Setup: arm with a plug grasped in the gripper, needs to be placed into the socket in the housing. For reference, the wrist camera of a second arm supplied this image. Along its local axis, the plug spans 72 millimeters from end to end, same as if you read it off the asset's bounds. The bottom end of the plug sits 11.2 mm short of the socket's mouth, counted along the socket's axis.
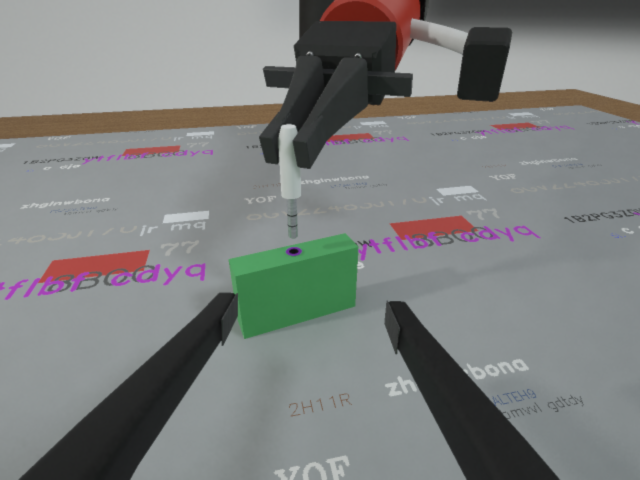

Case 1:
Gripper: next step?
It's lined up and straight, so push it straight in.
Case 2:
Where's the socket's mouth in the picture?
(293, 251)
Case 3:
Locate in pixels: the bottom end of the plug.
(293, 236)
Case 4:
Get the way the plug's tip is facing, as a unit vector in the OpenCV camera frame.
[0.00, 0.85, 0.52]
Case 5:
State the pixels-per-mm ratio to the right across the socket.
1.5
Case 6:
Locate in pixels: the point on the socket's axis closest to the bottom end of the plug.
(293, 236)
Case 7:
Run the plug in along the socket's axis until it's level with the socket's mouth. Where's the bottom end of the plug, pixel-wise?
(293, 251)
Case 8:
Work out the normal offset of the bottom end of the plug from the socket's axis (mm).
0.0
